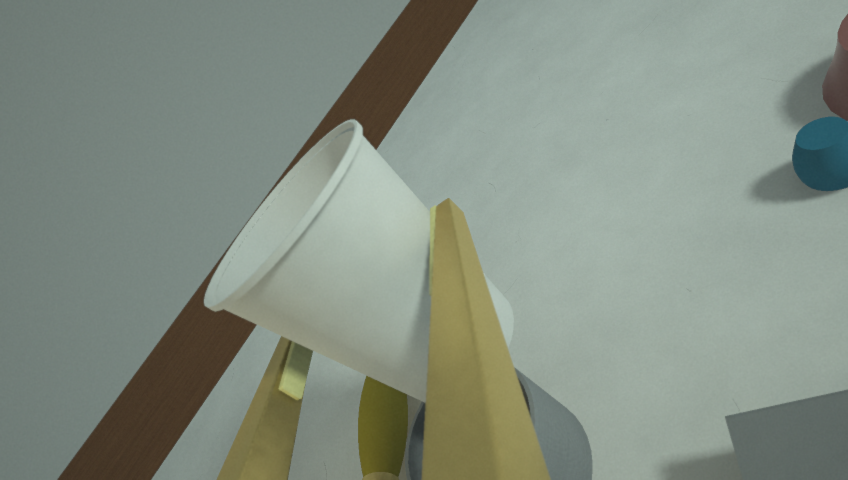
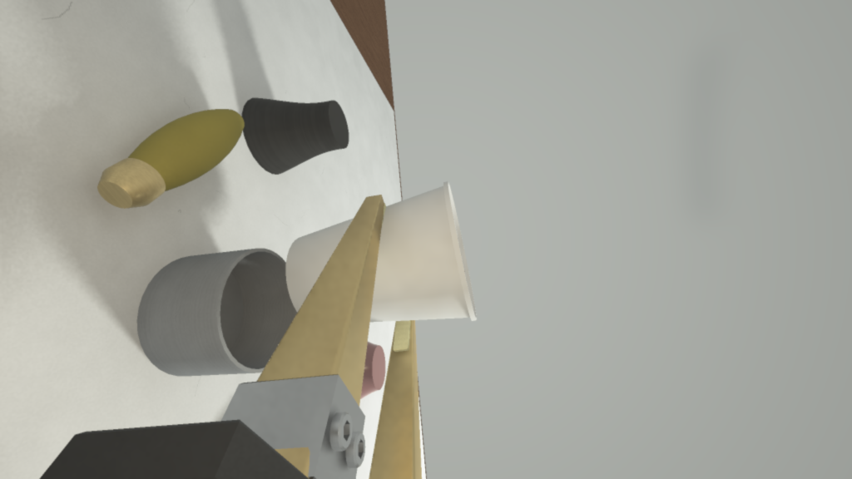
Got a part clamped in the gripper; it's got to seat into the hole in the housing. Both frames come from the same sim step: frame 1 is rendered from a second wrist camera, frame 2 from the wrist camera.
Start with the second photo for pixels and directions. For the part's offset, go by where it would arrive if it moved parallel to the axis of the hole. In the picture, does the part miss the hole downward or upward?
It misses upward in the picture.

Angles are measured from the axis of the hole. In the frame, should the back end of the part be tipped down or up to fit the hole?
down

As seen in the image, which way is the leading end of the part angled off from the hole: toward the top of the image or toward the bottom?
bottom

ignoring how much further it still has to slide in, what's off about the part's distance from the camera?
it's too far
